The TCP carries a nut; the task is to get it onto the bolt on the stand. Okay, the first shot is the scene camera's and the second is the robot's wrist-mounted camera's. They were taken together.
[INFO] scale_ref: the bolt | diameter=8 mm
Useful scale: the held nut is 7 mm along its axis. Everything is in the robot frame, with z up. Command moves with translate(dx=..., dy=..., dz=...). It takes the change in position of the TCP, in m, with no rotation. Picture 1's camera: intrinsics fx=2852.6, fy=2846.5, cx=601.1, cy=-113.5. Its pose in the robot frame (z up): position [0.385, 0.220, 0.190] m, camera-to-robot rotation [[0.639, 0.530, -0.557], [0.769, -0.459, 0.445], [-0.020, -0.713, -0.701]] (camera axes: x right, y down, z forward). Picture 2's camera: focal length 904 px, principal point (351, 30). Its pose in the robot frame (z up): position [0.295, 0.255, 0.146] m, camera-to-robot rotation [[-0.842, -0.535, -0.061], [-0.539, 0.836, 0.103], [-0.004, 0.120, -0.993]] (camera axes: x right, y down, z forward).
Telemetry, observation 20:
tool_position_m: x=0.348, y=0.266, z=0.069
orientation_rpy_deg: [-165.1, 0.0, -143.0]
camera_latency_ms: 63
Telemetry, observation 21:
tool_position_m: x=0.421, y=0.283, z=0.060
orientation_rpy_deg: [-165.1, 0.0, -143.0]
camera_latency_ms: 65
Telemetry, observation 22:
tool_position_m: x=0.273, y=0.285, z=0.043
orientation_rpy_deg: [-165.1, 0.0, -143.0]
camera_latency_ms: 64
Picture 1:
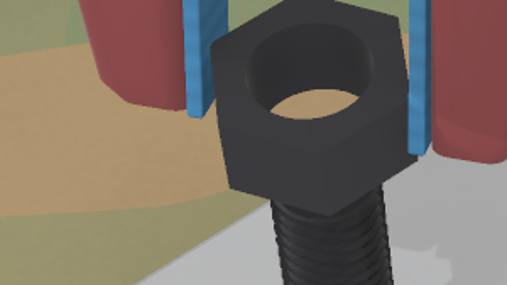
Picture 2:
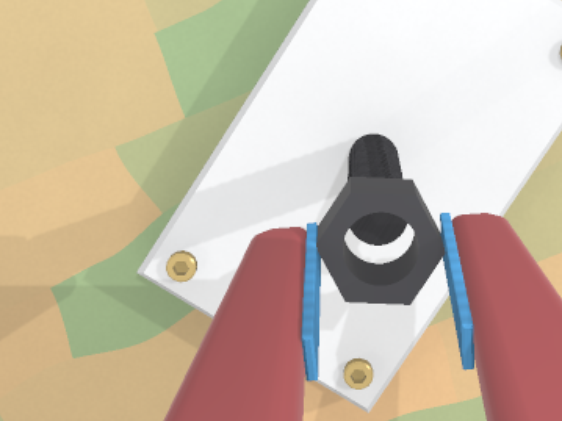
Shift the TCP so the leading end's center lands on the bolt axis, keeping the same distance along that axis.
translate(dx=0.000, dy=0.000, dz=0.000)

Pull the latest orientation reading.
[-165.1, 0.0, -143.0]
